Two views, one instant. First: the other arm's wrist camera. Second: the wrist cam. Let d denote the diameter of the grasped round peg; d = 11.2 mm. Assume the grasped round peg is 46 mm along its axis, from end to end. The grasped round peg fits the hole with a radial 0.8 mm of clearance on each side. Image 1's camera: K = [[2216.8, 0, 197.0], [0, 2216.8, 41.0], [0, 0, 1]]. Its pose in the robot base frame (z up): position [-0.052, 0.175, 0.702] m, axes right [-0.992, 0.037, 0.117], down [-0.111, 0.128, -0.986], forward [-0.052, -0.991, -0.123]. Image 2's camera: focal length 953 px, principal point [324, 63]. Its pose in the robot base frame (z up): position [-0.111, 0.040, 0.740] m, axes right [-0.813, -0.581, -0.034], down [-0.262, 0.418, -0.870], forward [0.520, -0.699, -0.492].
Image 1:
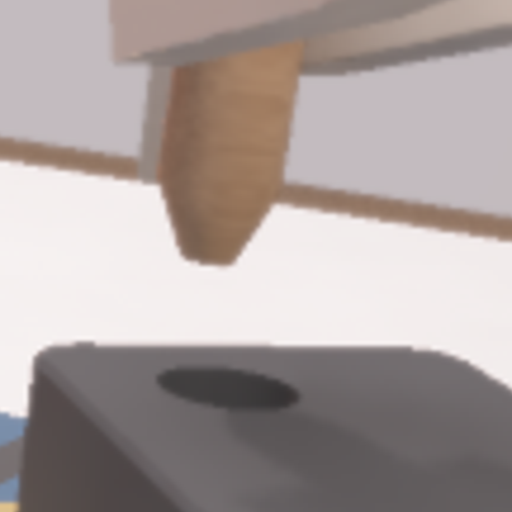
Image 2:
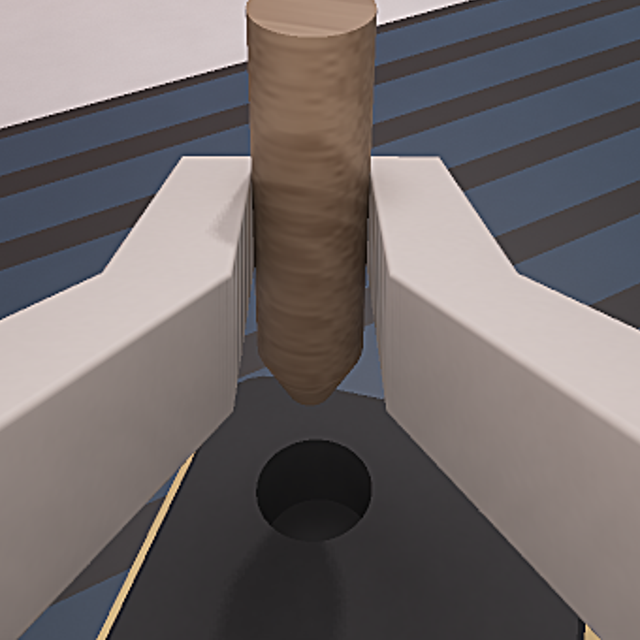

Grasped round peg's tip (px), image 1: [206, 260]
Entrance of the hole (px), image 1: [228, 387]
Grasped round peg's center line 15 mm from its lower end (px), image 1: [232, 93]
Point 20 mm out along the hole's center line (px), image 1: [255, 163]
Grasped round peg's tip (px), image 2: [310, 387]
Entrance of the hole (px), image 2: [314, 488]
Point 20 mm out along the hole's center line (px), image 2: [306, 357]
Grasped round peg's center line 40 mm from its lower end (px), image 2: [311, 69]
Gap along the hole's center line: 10.2 mm
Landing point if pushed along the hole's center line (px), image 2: [313, 450]
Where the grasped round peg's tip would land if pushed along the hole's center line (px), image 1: [193, 372]
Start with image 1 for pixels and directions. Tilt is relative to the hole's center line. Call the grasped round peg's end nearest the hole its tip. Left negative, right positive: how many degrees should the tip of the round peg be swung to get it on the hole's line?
2°
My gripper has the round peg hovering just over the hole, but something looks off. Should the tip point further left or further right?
Further right.
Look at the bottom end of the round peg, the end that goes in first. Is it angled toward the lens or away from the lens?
toward
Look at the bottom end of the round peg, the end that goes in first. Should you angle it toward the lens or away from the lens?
away
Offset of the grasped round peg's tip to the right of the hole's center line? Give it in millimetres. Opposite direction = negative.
-3.2
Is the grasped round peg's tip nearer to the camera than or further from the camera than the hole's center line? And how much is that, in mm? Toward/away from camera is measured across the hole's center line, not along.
Further, 3.7 mm
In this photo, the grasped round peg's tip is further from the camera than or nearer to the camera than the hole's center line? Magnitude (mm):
Further, 3.7 mm
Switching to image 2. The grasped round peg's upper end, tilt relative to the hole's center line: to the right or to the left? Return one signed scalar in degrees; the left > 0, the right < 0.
-2
